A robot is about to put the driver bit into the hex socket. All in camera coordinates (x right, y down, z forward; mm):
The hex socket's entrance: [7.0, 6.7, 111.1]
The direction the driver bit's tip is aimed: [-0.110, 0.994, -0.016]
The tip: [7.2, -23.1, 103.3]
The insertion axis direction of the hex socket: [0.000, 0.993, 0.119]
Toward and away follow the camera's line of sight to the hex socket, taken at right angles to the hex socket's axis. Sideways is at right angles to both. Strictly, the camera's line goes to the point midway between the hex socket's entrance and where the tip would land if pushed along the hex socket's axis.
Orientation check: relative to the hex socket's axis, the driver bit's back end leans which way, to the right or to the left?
Right
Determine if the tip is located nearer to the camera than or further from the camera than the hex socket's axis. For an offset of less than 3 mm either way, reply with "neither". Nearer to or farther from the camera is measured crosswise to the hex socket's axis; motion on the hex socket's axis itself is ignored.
Nearer
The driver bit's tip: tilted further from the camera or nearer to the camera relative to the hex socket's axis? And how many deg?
Nearer, 8°
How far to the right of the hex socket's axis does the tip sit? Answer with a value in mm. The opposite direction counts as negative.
0.4
